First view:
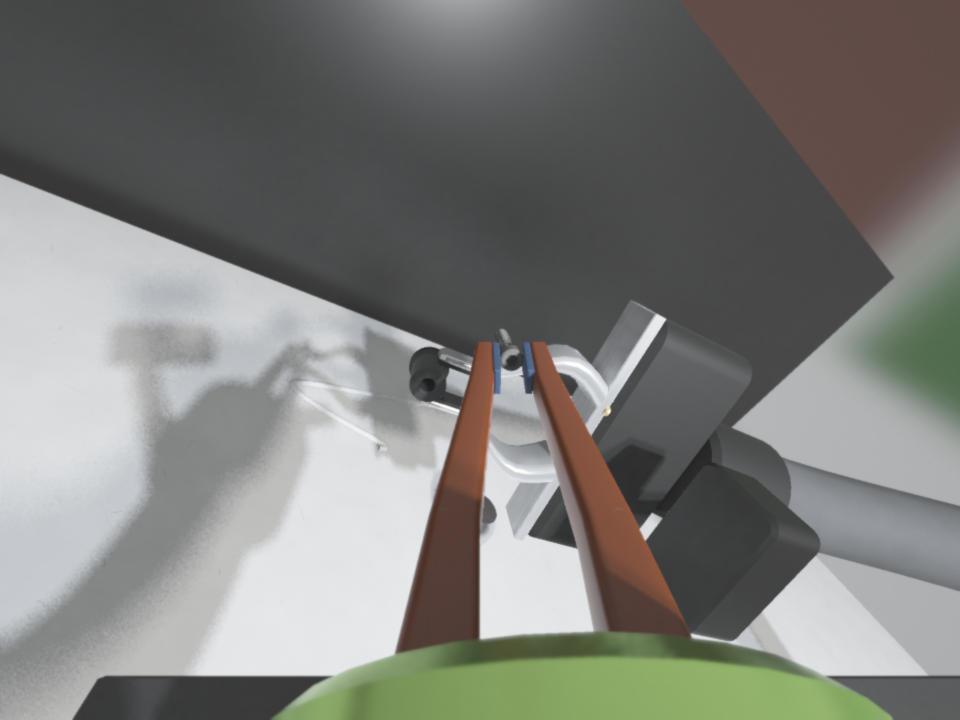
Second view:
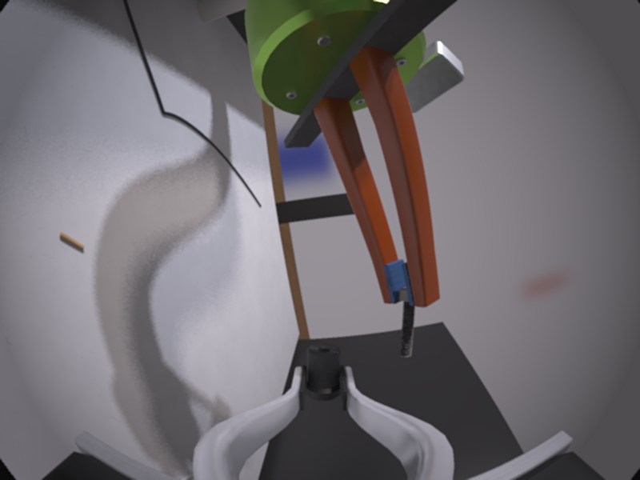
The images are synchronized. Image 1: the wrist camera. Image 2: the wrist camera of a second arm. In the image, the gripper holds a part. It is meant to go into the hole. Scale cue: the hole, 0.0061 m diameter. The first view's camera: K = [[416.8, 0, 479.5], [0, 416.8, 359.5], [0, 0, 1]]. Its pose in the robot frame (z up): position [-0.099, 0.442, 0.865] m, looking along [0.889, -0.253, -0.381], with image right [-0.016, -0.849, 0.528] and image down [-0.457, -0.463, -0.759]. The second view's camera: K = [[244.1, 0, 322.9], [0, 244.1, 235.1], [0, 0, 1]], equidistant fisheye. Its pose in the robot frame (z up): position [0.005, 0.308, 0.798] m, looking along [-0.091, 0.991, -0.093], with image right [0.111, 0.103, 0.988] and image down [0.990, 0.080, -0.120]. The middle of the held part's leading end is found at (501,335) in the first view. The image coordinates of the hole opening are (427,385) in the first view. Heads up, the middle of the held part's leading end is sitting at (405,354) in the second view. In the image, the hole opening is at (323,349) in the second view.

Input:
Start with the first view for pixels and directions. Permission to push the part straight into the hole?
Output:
No. Shift the part 31.0 mm left and 18.6 mm away from the camera. Then push it straight in.

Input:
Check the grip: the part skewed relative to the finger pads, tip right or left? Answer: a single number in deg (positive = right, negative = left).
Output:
-5
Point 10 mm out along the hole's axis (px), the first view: (427,396)
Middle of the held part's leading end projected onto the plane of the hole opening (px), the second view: (404,361)
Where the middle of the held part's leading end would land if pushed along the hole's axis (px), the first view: (500,332)

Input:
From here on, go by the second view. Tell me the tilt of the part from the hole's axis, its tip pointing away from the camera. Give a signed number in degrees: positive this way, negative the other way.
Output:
0
